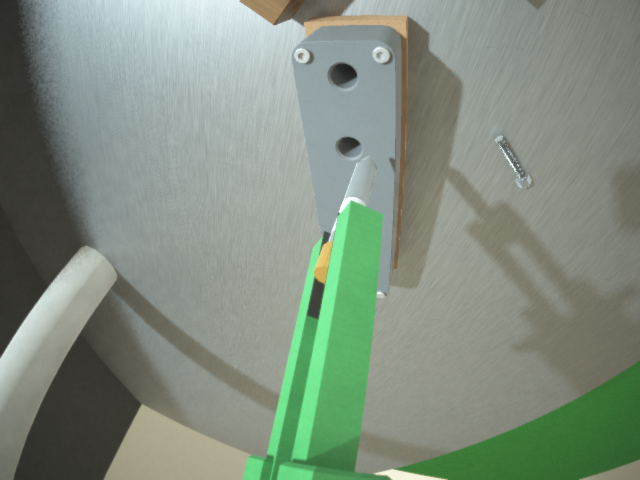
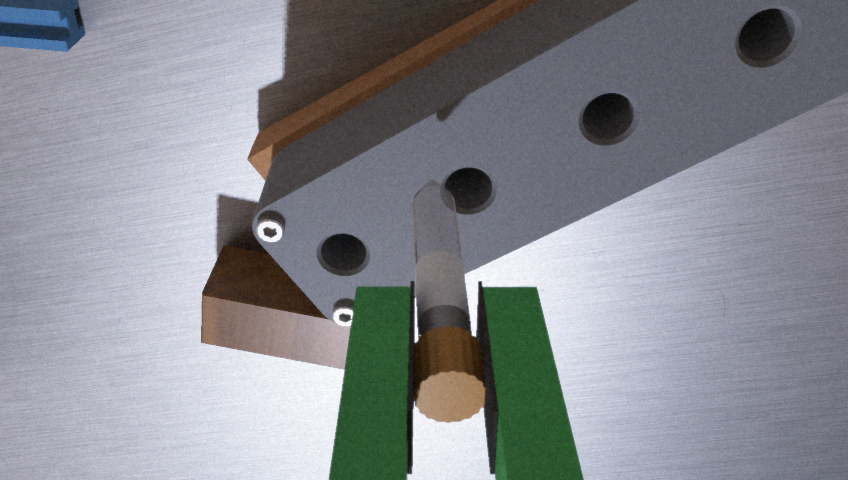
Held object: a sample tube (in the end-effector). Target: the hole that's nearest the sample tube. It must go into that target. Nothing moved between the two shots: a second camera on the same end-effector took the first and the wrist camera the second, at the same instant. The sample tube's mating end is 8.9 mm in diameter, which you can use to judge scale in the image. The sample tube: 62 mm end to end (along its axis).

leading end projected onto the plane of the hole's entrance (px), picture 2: (431, 160)
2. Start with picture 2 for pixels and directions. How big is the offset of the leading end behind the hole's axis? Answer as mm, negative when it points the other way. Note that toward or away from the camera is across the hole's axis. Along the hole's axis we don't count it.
-8.5
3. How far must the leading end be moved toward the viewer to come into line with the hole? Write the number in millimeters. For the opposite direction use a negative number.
-8.5
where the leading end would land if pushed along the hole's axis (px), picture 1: (373, 144)
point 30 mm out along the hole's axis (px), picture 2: (475, 268)
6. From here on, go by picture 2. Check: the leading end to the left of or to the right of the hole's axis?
left
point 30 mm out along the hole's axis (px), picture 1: (333, 189)
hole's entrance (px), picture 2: (468, 190)
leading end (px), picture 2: (431, 184)
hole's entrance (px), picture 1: (349, 148)
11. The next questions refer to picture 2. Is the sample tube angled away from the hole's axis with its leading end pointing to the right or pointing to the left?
left
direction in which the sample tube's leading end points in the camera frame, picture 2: [-0.04, -0.58, 0.82]
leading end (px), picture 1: (370, 157)
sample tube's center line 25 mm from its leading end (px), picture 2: (437, 253)
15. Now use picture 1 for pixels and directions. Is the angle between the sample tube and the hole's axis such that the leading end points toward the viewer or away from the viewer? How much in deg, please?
2.0° toward
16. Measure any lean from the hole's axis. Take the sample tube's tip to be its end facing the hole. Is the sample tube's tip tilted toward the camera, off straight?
Yes.
